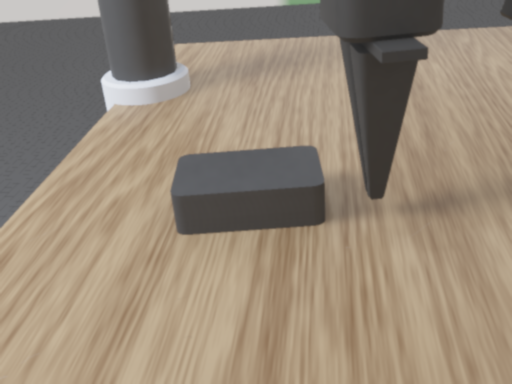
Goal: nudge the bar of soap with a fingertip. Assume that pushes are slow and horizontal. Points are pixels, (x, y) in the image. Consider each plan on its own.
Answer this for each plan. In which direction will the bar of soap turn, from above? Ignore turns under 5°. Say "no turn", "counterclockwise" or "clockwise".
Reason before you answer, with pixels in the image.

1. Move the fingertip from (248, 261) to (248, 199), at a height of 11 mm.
Center of mass: (249, 187)
The line of the push goes through the center of mass.
That leaves almost no lever to turn it.
Answer: no turn

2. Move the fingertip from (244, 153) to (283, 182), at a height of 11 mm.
Center of mass: (249, 187)
Looking along the push, its line passes 23 mm left of the center of mass.
Pushing on the left turns it clockwise.
Answer: clockwise

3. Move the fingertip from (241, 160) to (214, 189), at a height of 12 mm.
Center of mass: (249, 187)
Looking along the push, its line passes 23 mm right of the center of mass.
Pushing on the right turns it counterclockwise.
Answer: counterclockwise

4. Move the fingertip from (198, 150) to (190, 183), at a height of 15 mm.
Center of mass: (249, 187)
Looking along the push, its line passes 39 mm right of the center of mass.
Pushing on the right turns it counterclockwise.
Answer: counterclockwise

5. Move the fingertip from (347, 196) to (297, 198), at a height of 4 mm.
Center of mass: (249, 187)
The line of the push goes through the center of mass.
That leaves almost no lever to turn it.
Answer: no turn

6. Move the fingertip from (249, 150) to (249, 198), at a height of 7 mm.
Center of mass: (249, 187)
The line of the push goes through the center of mass.
That leaves almost no lever to turn it.
Answer: no turn
